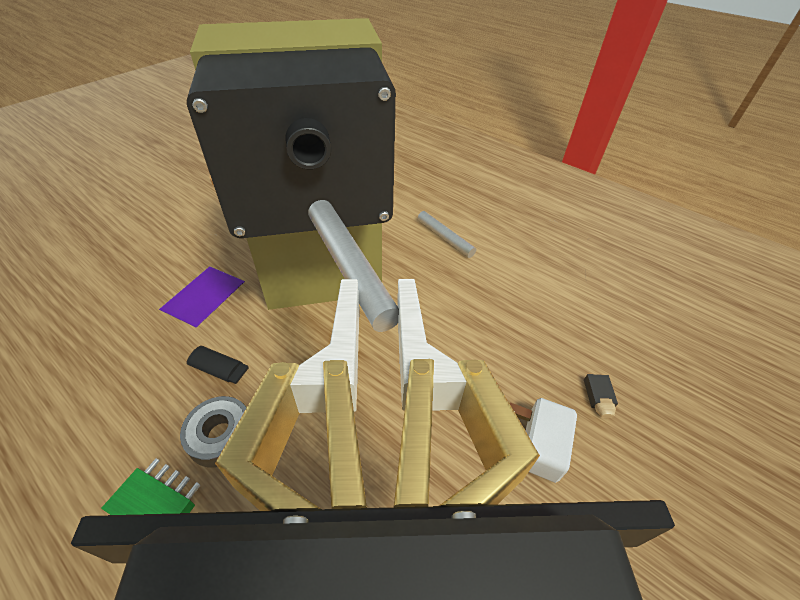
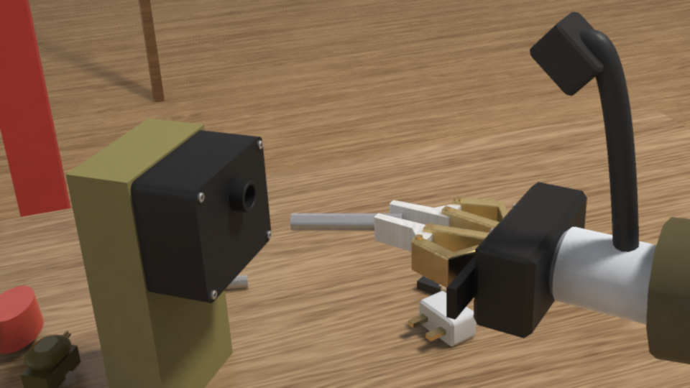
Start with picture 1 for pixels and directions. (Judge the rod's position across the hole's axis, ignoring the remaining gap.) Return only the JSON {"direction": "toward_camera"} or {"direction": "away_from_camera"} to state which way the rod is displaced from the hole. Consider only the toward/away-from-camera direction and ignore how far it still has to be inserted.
{"direction": "away_from_camera"}

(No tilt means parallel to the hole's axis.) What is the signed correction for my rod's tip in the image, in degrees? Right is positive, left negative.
14°

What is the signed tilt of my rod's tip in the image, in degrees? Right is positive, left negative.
-14°

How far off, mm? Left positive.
-1.3 mm
